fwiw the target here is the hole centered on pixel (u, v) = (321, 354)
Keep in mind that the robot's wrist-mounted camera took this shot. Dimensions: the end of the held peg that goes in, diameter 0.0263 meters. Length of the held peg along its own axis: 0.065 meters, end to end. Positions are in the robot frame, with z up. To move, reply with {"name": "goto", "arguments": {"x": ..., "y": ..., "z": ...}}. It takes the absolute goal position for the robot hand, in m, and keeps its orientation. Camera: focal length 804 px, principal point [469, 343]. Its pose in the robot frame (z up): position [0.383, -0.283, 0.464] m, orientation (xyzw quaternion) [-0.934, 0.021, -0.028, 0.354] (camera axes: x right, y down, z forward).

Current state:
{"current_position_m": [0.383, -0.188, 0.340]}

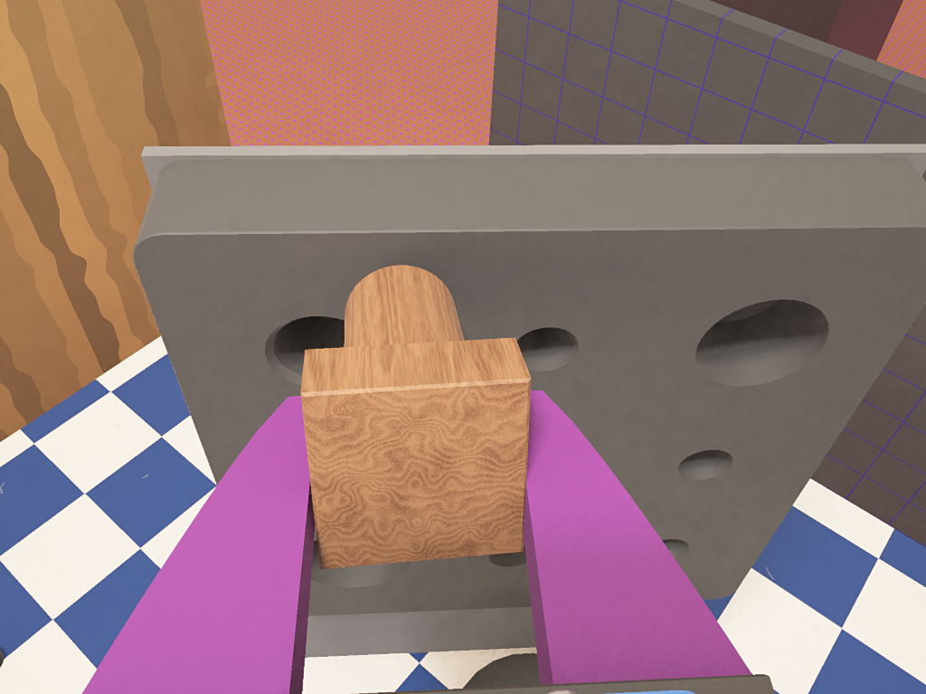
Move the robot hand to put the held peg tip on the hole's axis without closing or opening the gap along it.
{"name": "goto", "arguments": {"x": 0.361, "y": -0.188, "z": 0.312}}
